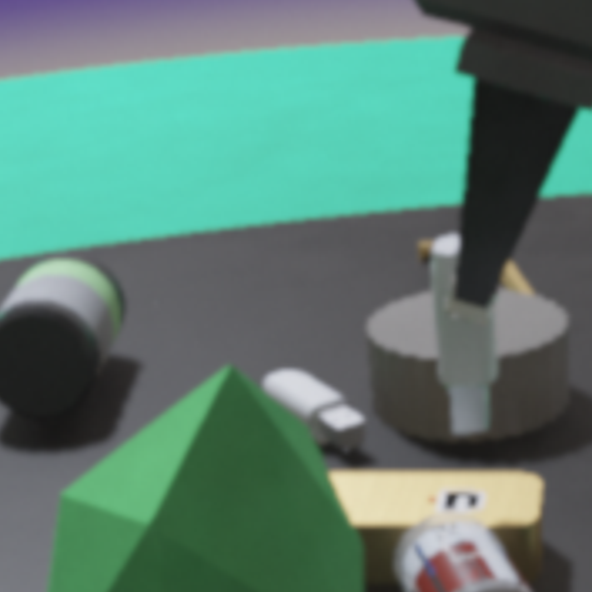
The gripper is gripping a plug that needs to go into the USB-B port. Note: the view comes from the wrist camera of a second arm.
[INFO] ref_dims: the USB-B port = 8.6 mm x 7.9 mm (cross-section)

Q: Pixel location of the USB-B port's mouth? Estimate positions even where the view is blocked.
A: (461, 500)
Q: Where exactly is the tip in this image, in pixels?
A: (472, 425)
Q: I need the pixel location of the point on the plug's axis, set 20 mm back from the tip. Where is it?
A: (466, 341)
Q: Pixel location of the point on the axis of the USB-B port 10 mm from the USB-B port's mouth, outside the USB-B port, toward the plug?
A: (459, 461)
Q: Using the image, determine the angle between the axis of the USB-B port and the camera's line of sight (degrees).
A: 62.1 degrees
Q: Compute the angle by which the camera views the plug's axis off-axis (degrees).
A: 63.5 degrees
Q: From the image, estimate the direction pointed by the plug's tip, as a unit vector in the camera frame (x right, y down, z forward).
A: [0.06, 0.83, 0.56]
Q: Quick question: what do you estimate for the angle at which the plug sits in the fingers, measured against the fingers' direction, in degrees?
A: 18.1 degrees
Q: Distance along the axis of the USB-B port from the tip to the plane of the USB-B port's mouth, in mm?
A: 18.9 mm
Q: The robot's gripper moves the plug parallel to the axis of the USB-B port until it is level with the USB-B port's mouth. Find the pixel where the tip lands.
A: (475, 500)
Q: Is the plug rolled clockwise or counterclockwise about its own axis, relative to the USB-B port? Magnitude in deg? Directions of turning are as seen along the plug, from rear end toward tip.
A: Hard to tell from this view: somewhere between 23.0 degrees clockwise and 20.0 degrees counterclockwise. A closer look or another angle would help.
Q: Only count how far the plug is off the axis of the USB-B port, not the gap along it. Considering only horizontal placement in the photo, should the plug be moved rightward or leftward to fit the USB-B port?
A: It should be moved leftward.
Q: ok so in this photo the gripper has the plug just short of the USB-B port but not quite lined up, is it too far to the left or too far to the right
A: too far to the right
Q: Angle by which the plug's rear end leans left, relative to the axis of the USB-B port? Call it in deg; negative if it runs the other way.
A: 1.4
